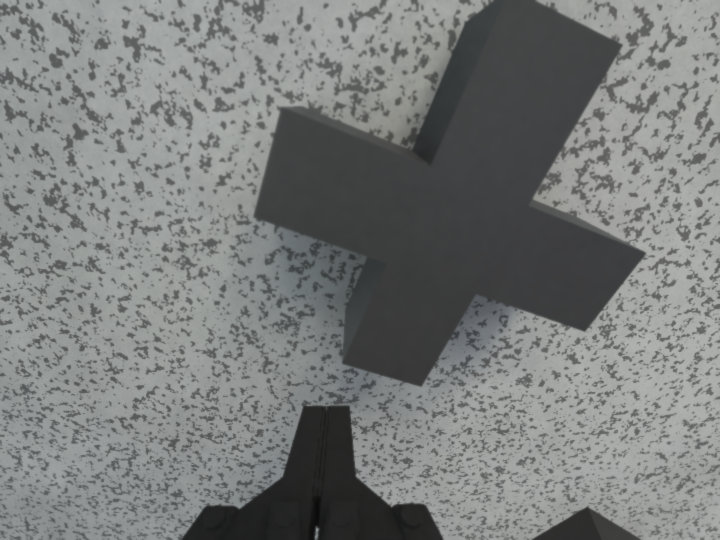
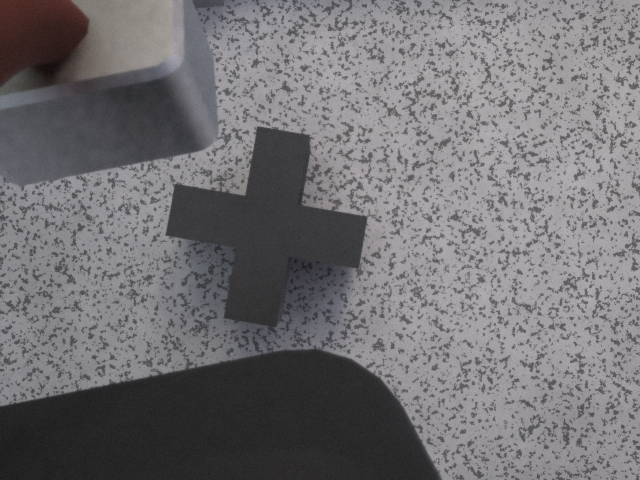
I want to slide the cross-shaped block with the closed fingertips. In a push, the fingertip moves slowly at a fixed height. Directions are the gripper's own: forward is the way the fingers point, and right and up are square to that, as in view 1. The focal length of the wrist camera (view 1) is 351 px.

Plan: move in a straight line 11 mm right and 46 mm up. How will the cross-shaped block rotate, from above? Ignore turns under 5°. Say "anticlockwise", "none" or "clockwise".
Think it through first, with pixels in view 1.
The push goes from [327, 421] to [362, 289].
In view 1, it goes mostly up.
The center of mass is at [441, 217]. Projected to the push's height, it's at [448, 227].
The push's line passes left of the center of mass.
Pushing up, left of the center of mass, turns it clockwise.
Answer: clockwise

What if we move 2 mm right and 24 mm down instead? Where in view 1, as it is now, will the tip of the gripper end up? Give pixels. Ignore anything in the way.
[335, 472]

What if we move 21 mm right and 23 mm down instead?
[393, 468]

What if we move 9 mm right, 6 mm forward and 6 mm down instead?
[357, 420]

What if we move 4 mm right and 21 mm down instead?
[343, 465]
